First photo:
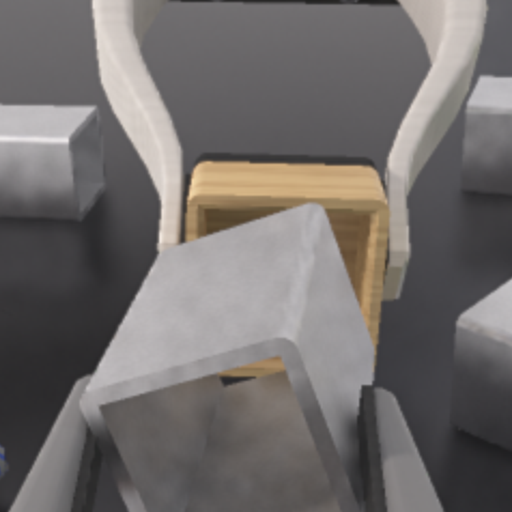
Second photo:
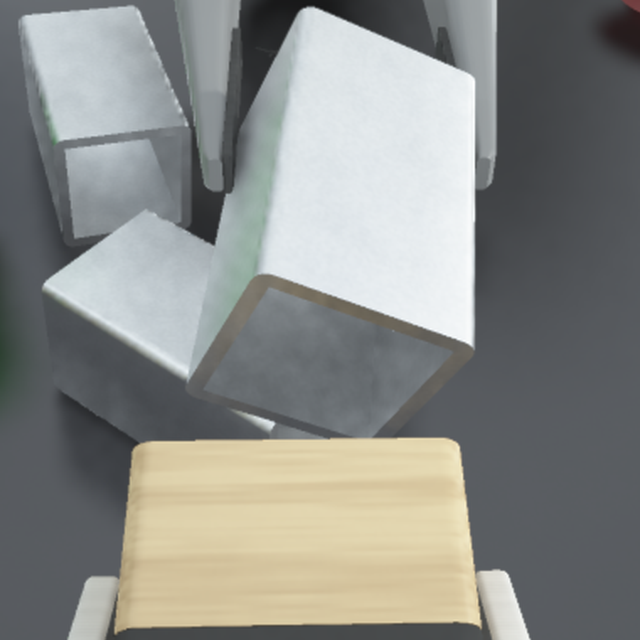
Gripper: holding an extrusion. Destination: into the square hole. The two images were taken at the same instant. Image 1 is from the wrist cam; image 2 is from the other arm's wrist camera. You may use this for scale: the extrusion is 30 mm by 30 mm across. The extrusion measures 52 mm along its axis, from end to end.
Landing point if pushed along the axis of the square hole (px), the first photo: [265, 266]
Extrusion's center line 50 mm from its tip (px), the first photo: [224, 454]
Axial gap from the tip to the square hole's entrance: 19 mm
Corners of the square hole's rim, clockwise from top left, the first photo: [203, 210], [372, 216], [358, 366], [199, 360]
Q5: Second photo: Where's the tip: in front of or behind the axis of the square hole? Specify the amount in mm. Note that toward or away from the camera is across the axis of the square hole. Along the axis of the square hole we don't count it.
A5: In front, 5 mm
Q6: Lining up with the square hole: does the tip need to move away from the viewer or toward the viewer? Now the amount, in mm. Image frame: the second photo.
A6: Away, 5 mm
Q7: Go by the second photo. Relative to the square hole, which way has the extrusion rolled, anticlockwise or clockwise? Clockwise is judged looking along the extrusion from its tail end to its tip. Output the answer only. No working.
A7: Anticlockwise
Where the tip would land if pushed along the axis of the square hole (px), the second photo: [326, 497]
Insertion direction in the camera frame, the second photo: [0.02, 0.79, -0.61]
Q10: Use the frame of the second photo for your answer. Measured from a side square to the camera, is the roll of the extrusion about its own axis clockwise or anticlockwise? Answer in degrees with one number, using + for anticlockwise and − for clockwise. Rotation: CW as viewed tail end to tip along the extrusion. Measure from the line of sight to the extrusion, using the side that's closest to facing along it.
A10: 20
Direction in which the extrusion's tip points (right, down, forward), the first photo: [0.20, -0.43, 0.88]
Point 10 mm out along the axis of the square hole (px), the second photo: [296, 446]
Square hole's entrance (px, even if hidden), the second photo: [297, 516]
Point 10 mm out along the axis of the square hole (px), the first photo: [284, 312]
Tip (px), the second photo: [323, 371]
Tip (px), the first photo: [265, 305]
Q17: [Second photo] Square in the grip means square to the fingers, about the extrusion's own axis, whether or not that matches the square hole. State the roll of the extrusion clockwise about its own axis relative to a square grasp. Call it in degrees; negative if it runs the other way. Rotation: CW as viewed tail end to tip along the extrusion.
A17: -23
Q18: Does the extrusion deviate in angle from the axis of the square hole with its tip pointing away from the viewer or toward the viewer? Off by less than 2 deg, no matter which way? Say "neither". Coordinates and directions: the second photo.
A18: neither
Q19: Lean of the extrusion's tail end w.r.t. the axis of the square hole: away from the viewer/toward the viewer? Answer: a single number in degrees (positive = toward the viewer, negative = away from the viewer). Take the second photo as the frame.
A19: 0
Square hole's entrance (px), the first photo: [282, 290]
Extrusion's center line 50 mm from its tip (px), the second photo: [351, 119]
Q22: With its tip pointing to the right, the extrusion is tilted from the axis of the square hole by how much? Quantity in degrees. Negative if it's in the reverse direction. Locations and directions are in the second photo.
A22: -7
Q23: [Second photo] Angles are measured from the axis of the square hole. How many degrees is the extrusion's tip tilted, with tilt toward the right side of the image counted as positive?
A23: -7°
